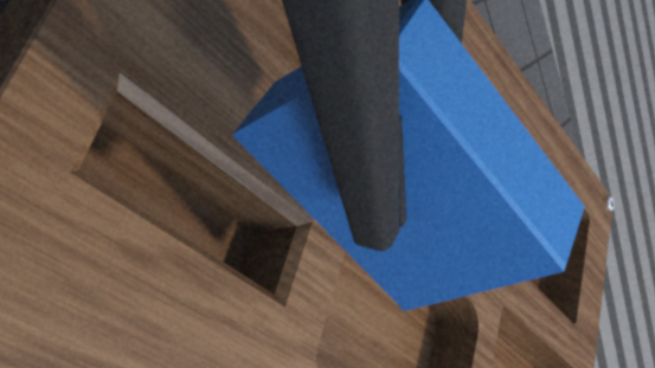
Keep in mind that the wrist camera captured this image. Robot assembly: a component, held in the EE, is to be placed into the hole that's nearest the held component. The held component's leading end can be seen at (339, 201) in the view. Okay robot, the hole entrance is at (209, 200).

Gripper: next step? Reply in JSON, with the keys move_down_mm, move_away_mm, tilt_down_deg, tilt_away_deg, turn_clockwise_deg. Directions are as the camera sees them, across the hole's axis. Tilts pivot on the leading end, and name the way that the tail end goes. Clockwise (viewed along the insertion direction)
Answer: {"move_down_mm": -3.9, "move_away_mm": -13.2, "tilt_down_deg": 10, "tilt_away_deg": 6, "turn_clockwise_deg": -17}
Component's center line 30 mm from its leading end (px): (459, 152)
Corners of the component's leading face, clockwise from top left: (273, 88), (425, 255), (400, 306), (234, 136)
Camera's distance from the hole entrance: 15.2 cm
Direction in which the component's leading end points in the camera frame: [-0.73, 0.25, 0.64]

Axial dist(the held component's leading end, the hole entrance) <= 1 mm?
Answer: No
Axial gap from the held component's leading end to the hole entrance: 19.6 mm
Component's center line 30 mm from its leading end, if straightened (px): (477, 180)
